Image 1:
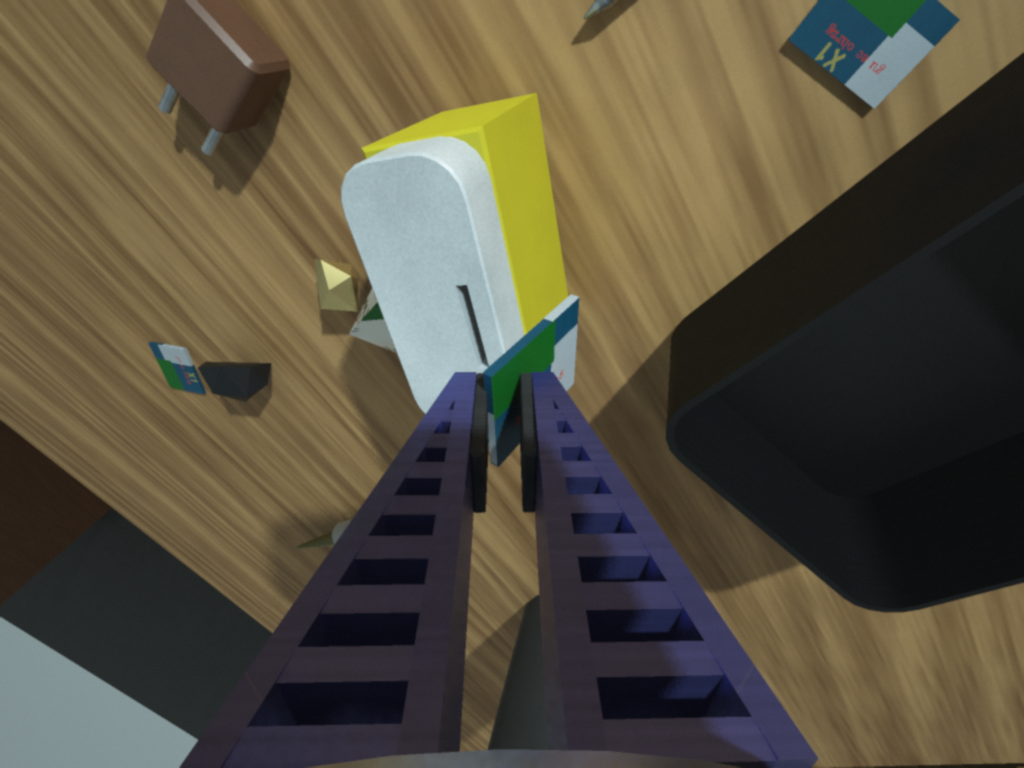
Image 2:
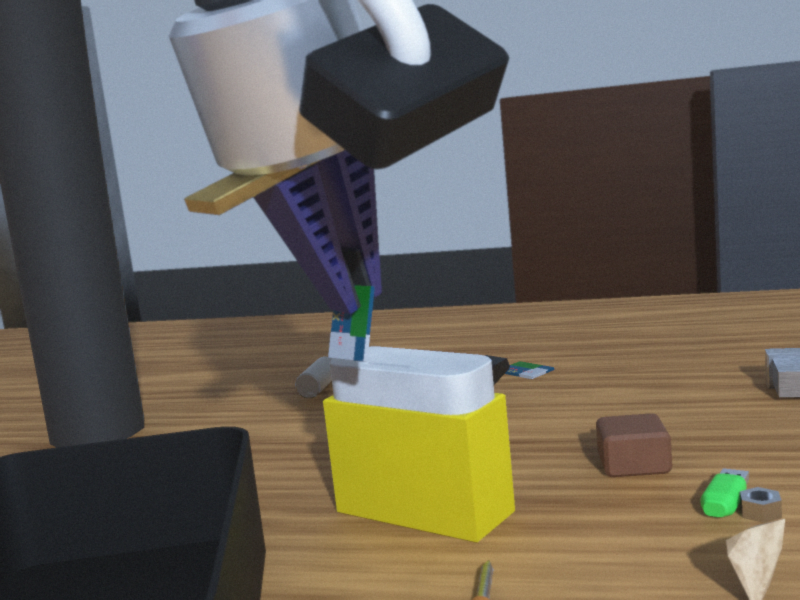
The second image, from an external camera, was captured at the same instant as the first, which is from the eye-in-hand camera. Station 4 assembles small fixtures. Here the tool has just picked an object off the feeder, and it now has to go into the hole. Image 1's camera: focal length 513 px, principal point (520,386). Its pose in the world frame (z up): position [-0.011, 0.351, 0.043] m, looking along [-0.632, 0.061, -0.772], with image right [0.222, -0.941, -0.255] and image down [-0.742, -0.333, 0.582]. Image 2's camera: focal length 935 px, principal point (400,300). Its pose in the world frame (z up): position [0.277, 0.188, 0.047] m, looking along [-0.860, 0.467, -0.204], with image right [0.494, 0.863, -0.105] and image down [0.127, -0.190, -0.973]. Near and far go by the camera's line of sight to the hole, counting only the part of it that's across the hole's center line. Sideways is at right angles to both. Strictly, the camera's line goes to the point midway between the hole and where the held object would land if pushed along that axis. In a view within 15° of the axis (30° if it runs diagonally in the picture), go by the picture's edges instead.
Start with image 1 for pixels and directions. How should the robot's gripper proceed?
Tilt the object's rear end 16° right and 11° to the near side, pivoting on its leading end. Roll it 12° counterclockwise, as seen from its rear end. Move the object 23.1 mm left and 17.5 mm to the far side. Then push it straight in.
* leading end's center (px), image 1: (572,341)
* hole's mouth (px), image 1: (473,328)
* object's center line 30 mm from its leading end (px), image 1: (497,417)
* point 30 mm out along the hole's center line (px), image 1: (429,396)
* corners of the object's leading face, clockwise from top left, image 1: (571,293), (579,296), (574,383), (566,380)
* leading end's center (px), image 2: (347,359)
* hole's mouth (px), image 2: (387,364)
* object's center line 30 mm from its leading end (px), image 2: (354,290)
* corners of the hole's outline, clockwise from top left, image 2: (363,363), (367,361), (411,366), (407,367)
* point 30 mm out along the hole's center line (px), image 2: (380,300)
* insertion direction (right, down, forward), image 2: [0.10, 0.97, 0.20]
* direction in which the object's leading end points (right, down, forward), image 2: [-0.10, 0.99, -0.06]
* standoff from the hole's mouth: 10.8 mm
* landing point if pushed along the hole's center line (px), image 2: (350,383)
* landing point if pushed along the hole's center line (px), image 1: (580,318)
